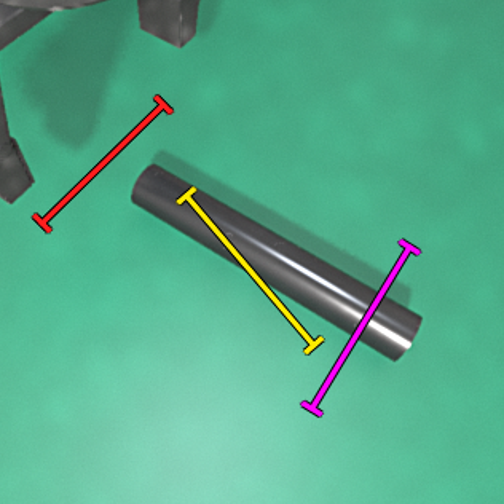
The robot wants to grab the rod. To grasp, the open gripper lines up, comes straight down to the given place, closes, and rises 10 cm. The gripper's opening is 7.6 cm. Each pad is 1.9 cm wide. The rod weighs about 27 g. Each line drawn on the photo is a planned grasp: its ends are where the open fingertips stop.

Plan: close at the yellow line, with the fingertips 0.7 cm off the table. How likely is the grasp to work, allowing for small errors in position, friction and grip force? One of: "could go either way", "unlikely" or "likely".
unlikely
